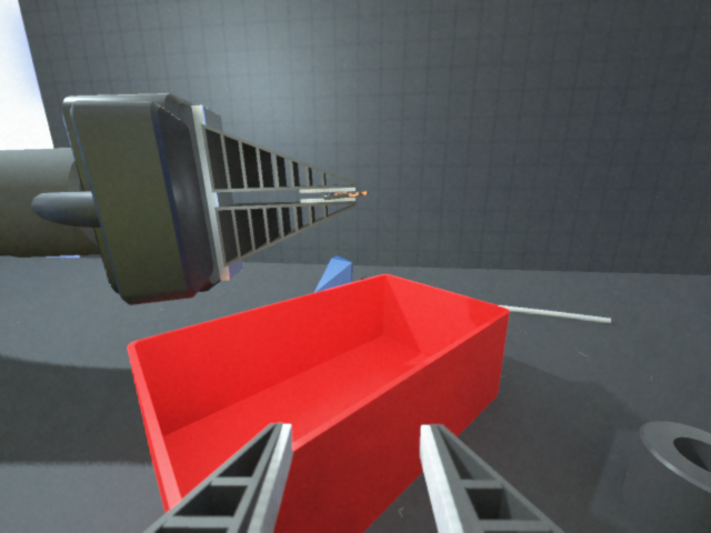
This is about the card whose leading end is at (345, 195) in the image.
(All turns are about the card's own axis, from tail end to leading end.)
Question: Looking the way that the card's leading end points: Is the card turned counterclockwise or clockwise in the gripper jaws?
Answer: Clockwise
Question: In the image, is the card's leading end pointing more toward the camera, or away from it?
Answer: Toward
